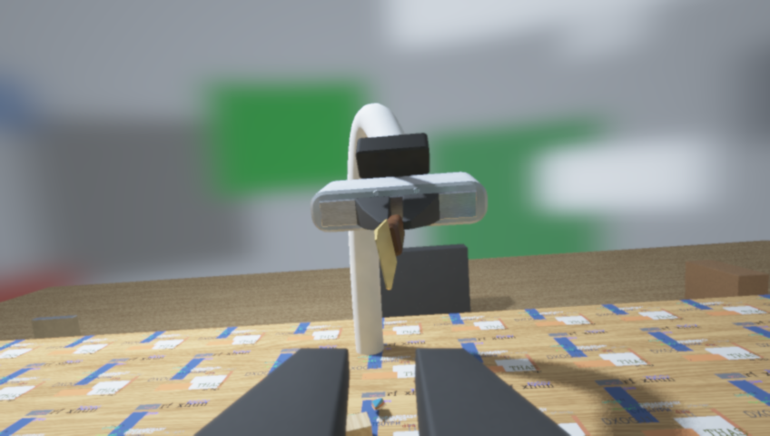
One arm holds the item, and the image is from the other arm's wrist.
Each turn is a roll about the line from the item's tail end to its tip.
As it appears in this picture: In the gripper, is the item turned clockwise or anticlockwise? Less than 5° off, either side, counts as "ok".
Anticlockwise

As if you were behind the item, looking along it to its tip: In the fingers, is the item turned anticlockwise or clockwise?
Clockwise

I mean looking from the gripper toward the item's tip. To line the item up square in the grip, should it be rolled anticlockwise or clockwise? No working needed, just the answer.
Anticlockwise

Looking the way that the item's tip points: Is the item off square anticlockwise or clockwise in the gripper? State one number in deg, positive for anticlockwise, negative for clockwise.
-9
